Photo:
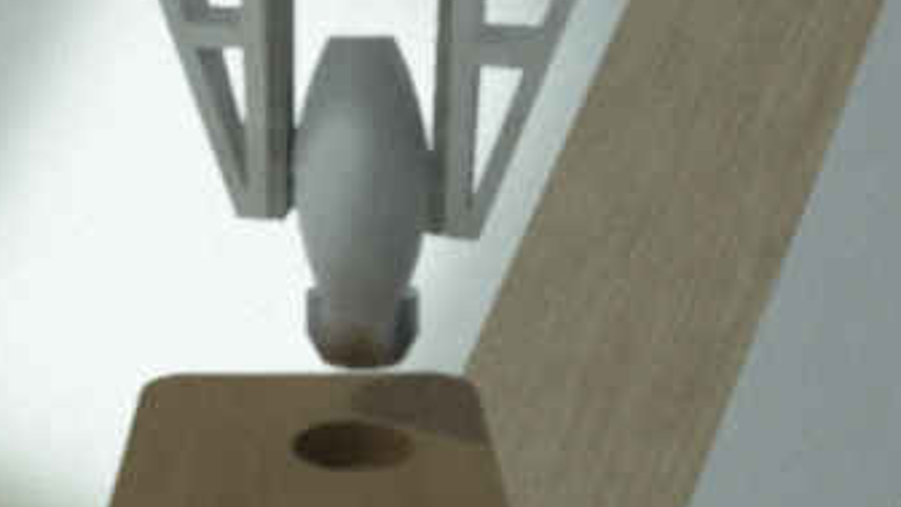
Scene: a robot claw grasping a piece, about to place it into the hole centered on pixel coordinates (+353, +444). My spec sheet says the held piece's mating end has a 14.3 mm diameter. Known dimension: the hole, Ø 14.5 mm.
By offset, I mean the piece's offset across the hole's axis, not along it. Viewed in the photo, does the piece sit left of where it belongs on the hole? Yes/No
No
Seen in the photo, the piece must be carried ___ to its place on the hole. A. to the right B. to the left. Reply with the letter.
B
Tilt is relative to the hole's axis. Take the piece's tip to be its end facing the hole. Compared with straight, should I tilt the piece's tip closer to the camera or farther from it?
Farther from the camera.
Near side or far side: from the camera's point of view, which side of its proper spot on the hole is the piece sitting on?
Far side
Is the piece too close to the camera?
No.
